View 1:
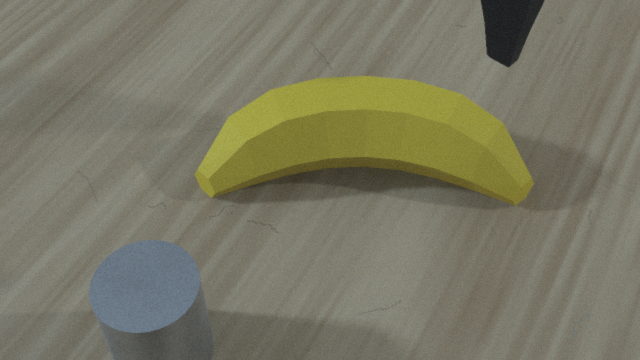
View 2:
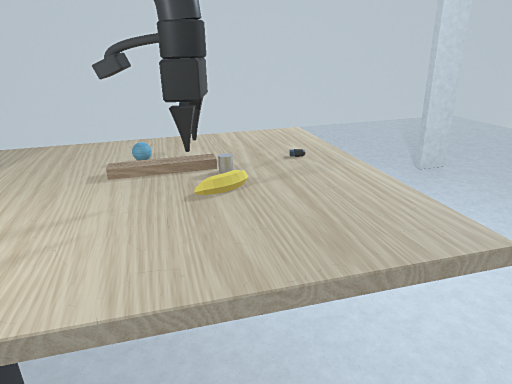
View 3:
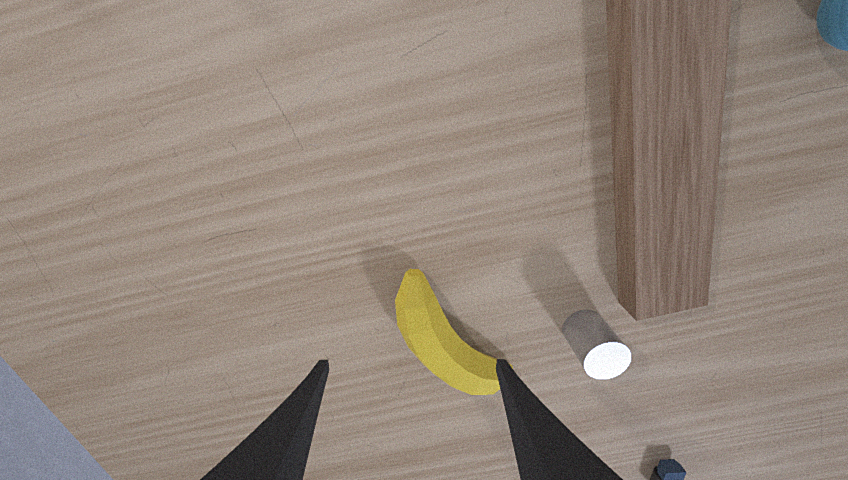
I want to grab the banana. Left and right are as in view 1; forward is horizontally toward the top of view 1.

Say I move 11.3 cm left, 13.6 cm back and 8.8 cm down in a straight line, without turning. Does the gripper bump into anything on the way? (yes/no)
yes
